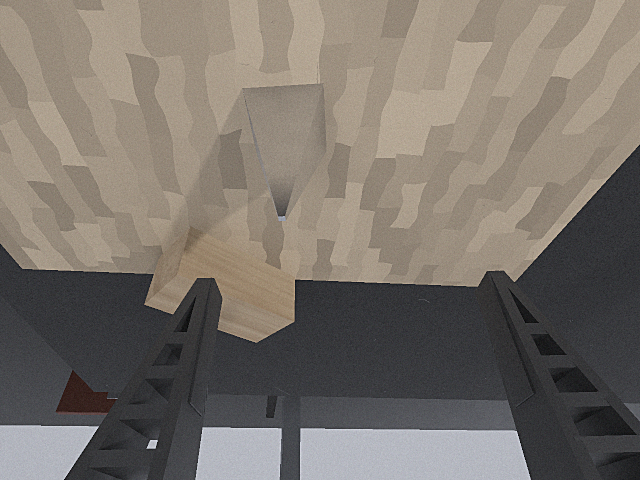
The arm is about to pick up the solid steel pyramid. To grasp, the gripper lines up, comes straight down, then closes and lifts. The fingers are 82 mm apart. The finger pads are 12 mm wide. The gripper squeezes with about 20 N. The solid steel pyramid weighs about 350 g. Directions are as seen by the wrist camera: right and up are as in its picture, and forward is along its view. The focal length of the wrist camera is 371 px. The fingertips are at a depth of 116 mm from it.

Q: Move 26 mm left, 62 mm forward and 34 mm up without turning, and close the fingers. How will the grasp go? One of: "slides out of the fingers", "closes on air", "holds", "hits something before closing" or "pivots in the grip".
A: holds

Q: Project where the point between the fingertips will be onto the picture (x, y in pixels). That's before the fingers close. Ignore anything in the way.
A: [285, 199]

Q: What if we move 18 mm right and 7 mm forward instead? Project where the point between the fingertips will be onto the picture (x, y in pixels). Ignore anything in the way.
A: [401, 282]

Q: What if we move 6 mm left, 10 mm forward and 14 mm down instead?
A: [328, 321]

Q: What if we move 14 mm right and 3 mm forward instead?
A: [392, 284]

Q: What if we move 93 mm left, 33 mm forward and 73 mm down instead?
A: [113, 455]
